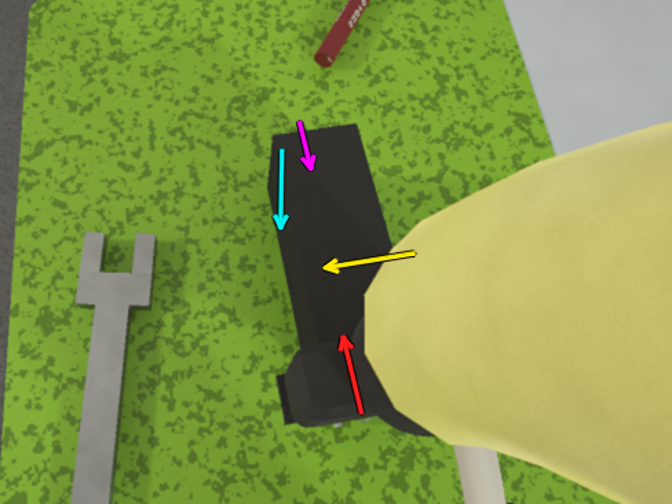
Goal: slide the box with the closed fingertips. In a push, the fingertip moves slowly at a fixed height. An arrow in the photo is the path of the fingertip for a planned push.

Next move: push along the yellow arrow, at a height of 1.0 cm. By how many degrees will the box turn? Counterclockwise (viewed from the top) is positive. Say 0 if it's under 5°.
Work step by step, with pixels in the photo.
The push goes from (413, 253) to (325, 267).
In the photo, it goes mostly left.
The center of mass is at (331, 252). Projected to the push's height, it's at (325, 266).
The push's line passes through the center of mass.
Pushing left, through the center of mass, slides it with almost no turn.
Answer: 0
